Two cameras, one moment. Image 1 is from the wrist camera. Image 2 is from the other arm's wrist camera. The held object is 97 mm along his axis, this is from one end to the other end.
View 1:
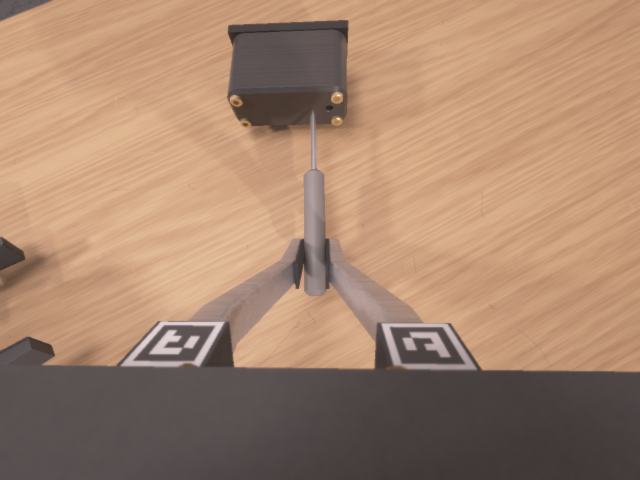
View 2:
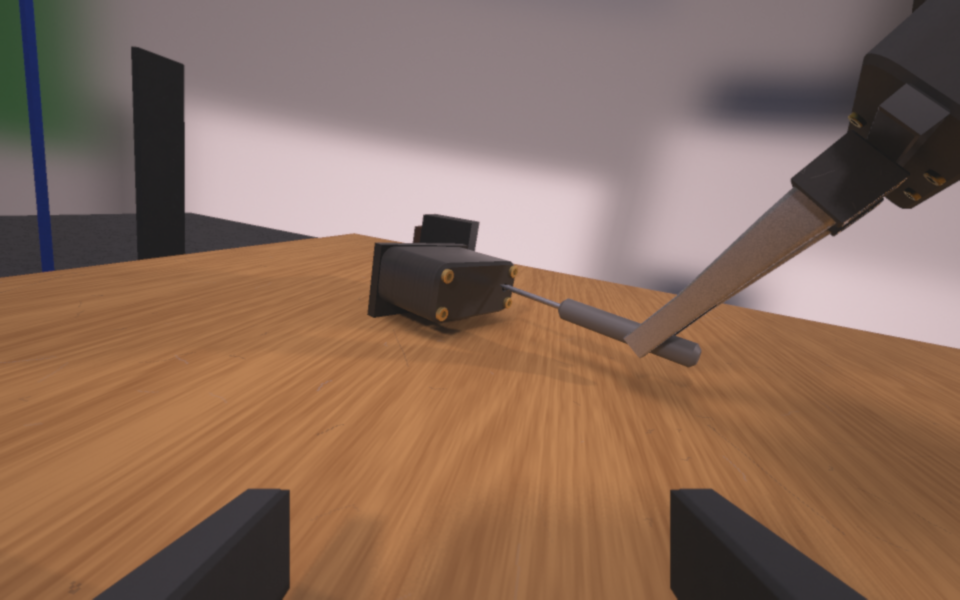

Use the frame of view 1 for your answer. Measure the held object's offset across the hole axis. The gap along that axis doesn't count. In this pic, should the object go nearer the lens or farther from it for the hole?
Farther

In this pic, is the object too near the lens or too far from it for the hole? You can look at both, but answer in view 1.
Too near

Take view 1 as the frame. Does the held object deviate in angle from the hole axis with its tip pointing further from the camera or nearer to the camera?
nearer
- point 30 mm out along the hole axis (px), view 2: (553, 303)
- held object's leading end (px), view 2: (500, 285)
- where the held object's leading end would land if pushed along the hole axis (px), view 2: (496, 283)
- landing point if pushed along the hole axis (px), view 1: (313, 105)
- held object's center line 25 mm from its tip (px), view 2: (541, 300)
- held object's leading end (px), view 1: (313, 109)

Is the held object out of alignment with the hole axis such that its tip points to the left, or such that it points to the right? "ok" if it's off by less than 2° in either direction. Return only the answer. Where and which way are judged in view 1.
ok
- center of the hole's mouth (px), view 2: (505, 287)
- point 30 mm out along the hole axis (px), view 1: (329, 157)
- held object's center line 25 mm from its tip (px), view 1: (313, 152)
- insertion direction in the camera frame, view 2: [-0.77, -0.27, 0.58]
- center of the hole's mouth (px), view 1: (329, 108)

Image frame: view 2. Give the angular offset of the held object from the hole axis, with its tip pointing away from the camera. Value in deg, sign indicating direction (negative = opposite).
-2

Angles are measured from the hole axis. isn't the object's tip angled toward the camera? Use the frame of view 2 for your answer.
yes
